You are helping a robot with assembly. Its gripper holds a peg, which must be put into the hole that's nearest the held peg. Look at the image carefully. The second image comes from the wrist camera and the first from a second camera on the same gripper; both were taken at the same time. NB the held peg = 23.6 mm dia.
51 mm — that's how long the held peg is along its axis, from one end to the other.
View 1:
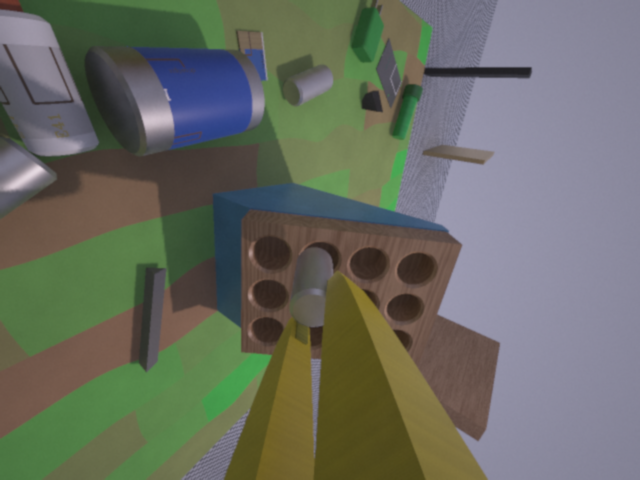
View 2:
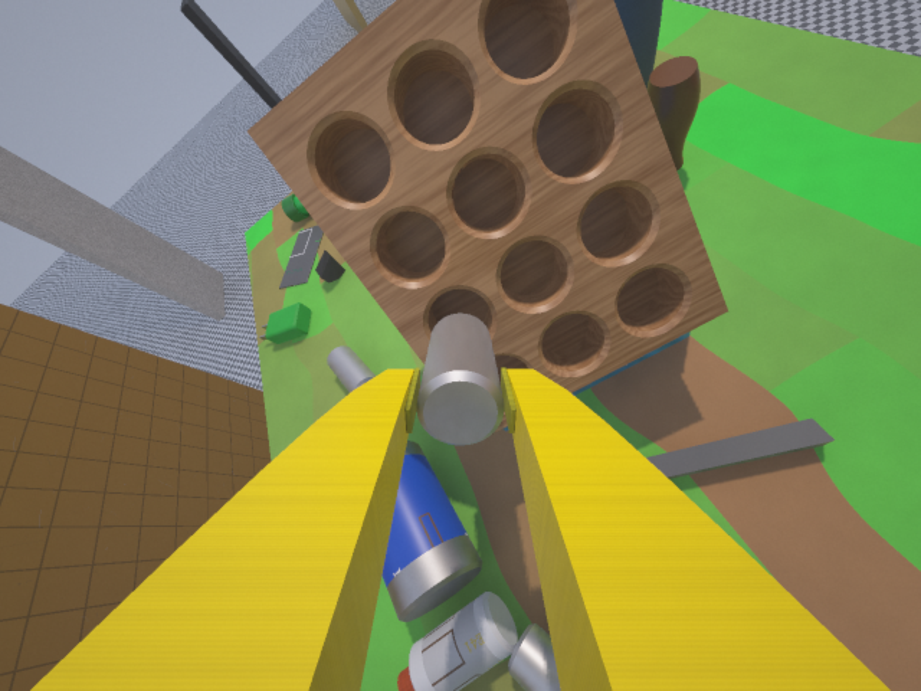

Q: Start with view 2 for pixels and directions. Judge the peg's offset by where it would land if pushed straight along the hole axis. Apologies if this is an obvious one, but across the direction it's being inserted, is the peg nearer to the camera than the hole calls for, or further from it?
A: further
